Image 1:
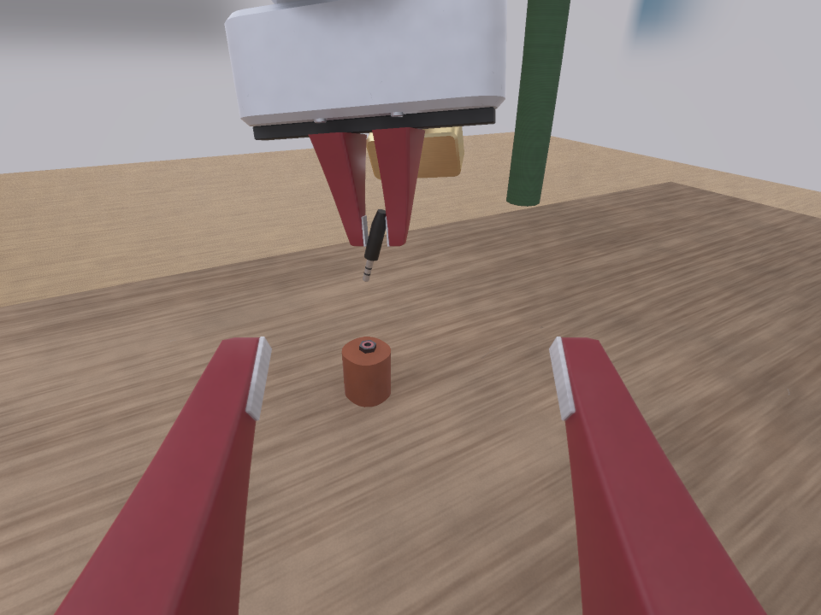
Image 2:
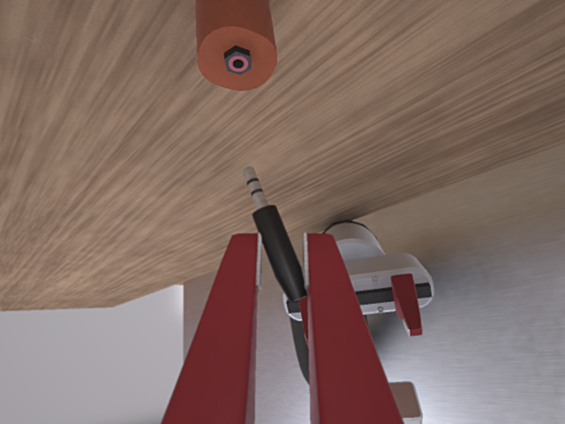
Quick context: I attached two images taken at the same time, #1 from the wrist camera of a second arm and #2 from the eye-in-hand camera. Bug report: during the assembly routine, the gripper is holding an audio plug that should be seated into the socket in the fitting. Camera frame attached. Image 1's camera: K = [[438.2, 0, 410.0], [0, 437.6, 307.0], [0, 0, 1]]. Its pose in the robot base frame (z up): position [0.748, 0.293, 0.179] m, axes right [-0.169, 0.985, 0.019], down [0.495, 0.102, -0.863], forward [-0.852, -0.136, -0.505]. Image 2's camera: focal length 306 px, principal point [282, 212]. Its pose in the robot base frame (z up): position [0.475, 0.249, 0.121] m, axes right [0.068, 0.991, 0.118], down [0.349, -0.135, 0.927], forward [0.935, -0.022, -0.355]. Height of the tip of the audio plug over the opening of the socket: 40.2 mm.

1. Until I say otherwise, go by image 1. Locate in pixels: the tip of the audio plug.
[365, 280]
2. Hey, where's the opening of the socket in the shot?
[367, 344]
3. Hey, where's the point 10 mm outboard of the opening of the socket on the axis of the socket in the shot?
[367, 329]
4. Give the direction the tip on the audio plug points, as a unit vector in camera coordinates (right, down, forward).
[-0.26, 0.79, 0.55]
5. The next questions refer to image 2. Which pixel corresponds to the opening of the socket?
[238, 63]
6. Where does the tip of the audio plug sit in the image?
[247, 168]
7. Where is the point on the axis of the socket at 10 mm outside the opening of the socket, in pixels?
[240, 87]
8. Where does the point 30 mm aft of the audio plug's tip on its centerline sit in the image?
[285, 265]
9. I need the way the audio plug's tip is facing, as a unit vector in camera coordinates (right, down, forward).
[-0.36, -0.88, 0.32]
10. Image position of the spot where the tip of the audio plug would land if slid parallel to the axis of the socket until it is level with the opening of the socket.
[238, 63]
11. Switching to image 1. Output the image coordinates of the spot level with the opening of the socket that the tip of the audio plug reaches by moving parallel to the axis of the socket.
[367, 344]
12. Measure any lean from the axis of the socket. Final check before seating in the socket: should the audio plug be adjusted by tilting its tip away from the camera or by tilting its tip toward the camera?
It should be adjusted by tilting its tip 6° toward the camera.
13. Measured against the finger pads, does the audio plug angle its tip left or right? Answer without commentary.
left
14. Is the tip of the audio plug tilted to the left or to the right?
The tip is tilted to the left.
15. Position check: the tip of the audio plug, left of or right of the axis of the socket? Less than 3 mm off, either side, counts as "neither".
neither
